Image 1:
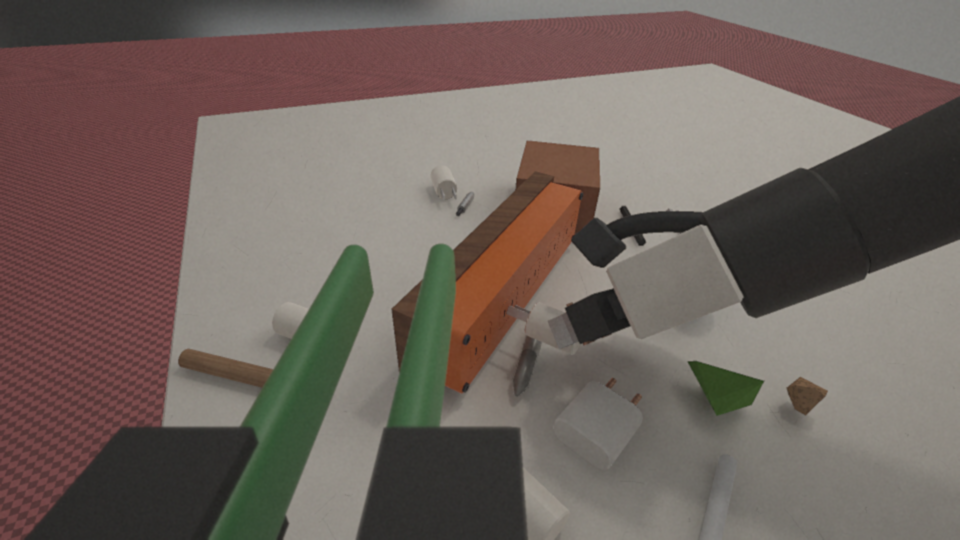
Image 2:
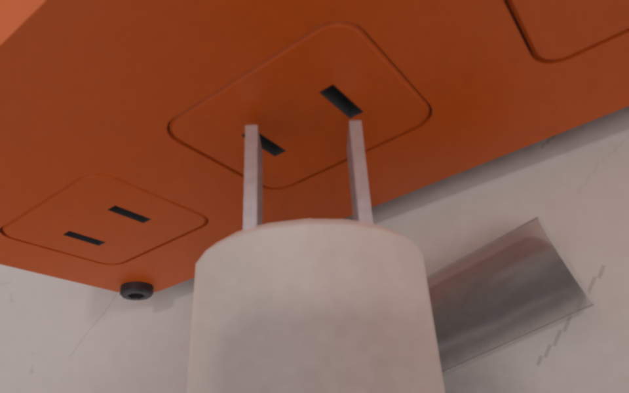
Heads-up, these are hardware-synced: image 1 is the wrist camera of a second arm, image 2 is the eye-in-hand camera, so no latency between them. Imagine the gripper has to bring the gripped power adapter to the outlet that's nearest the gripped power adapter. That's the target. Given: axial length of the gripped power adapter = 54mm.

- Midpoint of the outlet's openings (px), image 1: [508, 308]
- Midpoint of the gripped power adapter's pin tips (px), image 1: [510, 309]
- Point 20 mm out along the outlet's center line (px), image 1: [533, 318]
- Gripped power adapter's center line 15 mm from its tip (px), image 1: [529, 316]
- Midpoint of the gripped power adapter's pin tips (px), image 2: [303, 135]
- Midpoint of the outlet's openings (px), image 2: [301, 123]
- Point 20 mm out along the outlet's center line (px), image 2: [314, 269]
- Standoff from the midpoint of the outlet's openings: 1.8 mm
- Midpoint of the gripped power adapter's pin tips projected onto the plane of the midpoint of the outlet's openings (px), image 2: [302, 124]
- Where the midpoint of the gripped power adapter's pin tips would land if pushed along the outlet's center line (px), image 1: [508, 308]
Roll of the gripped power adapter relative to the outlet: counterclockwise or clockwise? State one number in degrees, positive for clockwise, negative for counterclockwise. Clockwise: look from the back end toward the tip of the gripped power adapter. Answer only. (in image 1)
36
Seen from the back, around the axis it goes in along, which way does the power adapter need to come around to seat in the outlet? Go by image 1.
Counterclockwise
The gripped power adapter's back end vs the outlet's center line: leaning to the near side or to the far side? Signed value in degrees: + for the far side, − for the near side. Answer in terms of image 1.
-2
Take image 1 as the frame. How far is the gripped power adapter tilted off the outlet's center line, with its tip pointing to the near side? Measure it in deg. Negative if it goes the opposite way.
-2
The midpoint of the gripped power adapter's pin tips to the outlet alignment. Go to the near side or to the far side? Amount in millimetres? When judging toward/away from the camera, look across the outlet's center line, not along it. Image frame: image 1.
0.2 mm to the near side
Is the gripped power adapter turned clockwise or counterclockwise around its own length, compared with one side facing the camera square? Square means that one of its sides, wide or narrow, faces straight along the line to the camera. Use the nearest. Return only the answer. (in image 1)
Counterclockwise
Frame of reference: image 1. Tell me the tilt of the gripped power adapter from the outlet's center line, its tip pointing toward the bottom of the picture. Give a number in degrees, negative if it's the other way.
-1
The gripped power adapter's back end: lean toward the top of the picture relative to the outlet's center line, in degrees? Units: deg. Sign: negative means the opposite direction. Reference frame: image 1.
-1
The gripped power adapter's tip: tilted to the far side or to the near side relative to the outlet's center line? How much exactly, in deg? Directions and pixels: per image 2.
1 degree to the near side
